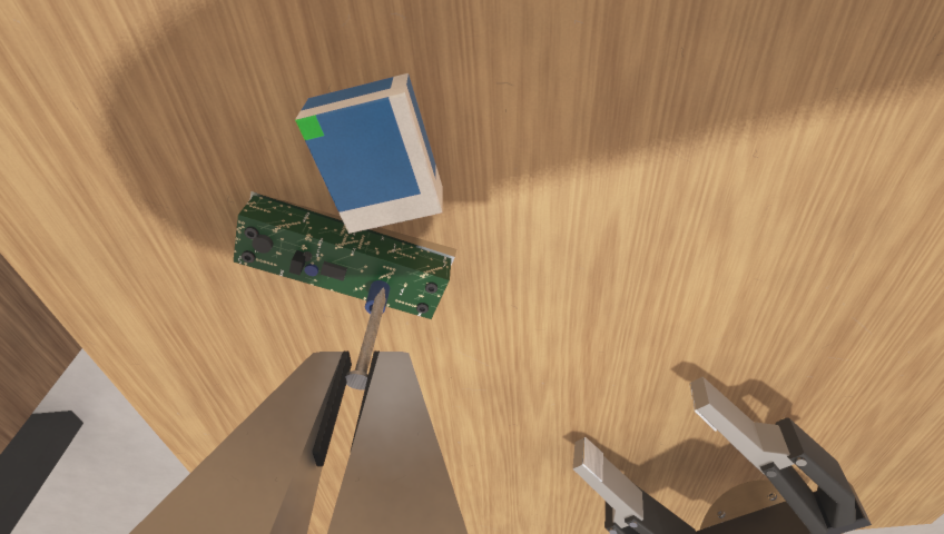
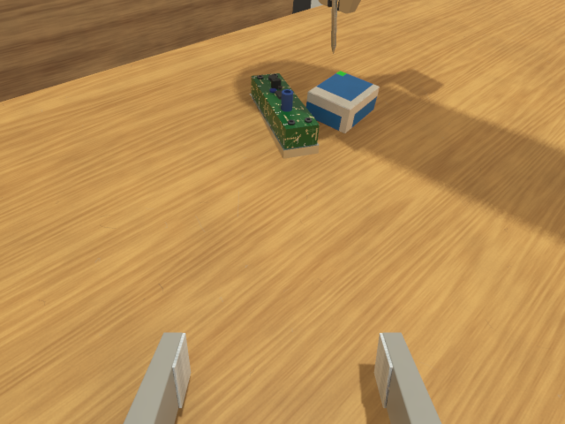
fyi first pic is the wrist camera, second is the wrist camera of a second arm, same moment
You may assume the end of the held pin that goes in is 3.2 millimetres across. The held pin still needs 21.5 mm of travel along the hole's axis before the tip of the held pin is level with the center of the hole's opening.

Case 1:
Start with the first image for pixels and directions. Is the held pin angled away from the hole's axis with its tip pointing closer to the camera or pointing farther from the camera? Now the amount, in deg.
7 degrees closer

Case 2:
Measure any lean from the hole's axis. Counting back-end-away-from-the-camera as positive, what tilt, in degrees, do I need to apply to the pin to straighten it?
-7 degrees

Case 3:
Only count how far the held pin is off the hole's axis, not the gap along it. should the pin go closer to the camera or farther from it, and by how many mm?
farther from the camera, 30 mm

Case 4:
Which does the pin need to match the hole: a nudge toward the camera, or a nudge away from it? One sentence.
It needs a nudge away from the camera.

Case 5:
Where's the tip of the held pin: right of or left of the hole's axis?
Right

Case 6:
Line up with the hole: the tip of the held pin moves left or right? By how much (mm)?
1 mm left
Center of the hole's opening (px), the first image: (374, 308)
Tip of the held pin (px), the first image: (383, 288)
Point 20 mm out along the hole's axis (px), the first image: (364, 348)
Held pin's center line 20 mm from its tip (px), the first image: (369, 341)
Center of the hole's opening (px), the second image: (287, 91)
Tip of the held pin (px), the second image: (333, 53)
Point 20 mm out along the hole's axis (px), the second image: (289, 60)
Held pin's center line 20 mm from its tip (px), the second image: (334, 20)
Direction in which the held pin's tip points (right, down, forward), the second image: [0.06, 0.71, 0.70]
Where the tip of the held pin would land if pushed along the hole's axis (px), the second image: (329, 86)
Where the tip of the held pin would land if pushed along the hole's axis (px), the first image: (393, 247)

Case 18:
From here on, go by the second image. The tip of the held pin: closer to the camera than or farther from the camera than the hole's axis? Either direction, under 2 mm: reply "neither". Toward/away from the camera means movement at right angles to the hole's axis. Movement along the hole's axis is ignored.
Farther
